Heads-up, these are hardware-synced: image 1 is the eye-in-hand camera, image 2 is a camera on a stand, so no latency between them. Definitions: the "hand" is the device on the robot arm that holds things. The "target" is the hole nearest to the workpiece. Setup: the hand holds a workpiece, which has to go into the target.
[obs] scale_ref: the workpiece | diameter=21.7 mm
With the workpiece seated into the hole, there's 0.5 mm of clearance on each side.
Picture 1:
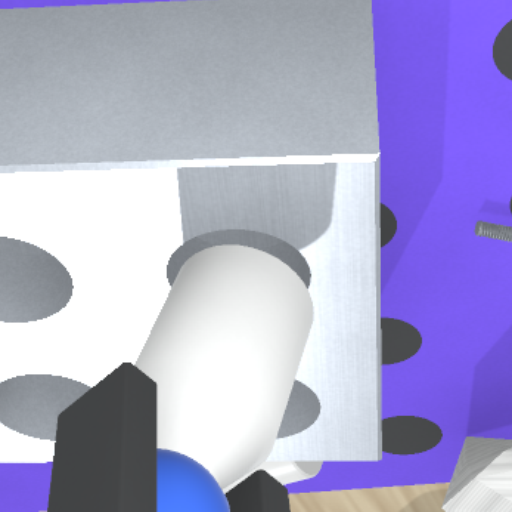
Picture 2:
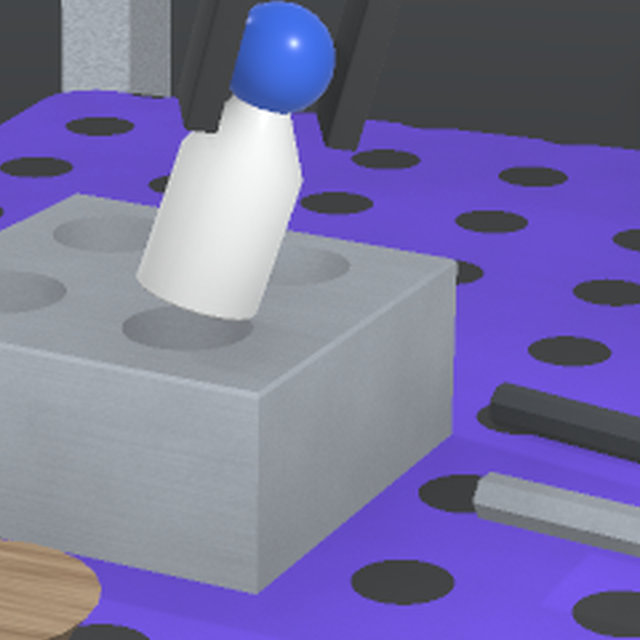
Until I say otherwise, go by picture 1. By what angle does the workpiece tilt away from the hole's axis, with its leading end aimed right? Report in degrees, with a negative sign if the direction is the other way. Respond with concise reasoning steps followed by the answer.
Leading end at [244, 301]
30 mm back along its center line: [187, 444]
If it were straight, that would be at [236, 481]
The difference has a component of 49.9 px left
At about 7.52 px/mm, that's 49.9 / 7.52 = 6.6 mm
Its back end leans asin(6.6 / 30) = 13° that way, so its leading end points right
Answer: 13

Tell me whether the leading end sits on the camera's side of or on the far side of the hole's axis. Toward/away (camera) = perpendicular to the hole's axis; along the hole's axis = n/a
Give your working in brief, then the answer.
Picture 1: leading end at [244, 301], hole at [238, 276]
Picture 2: leading end at [196, 296], hole at [187, 327]
Let g be the gap along the axis, d the offset away from picture 1's camera, and s the offset to the right in picture 1
s ≈ 1.1 mm
In picture 1 it looks 3.7 mm out along the axis: 0.79 g + 0.61 d = 3.7
In picture 2 it looks 1.4 mm across the axis (right is positive): -0.81 d - 0.59 s = 1.4
Solving: g = 6.6 mm, d = -2.5 mm
Answer: camera's side

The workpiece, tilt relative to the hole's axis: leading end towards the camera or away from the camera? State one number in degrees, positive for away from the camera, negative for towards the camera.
13

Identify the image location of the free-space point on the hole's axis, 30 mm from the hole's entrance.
[229, 447]

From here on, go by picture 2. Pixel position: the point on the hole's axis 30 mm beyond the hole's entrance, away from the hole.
[188, 163]

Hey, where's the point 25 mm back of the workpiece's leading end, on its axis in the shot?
[241, 163]

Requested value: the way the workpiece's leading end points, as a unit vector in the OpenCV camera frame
[-0.35, 0.92, 0.17]

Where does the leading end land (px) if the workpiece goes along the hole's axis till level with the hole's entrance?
[195, 332]

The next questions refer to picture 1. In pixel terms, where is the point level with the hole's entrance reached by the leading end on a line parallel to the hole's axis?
[245, 266]

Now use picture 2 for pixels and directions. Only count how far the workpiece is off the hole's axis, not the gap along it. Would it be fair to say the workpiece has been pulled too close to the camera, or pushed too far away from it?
pulled
